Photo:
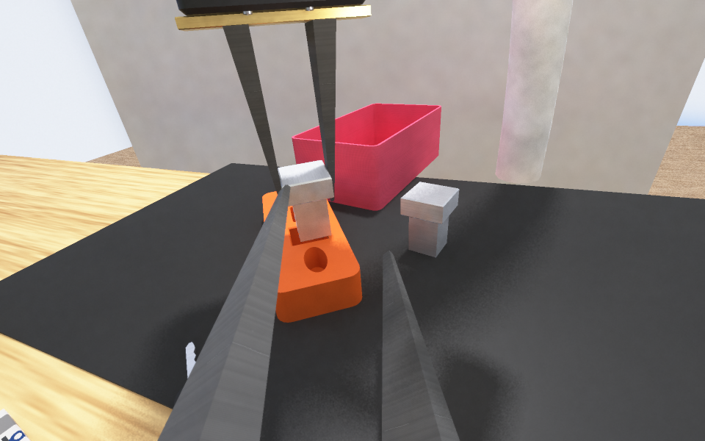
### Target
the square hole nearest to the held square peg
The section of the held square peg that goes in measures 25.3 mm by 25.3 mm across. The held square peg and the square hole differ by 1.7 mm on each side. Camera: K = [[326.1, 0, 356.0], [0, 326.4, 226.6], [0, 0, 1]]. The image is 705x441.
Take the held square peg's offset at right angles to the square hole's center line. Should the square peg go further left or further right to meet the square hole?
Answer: left
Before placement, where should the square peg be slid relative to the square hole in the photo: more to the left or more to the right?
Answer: It should be slid more to the left.
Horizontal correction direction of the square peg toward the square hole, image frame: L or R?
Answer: L
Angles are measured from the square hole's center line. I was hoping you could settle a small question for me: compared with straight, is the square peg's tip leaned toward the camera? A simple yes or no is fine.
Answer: No
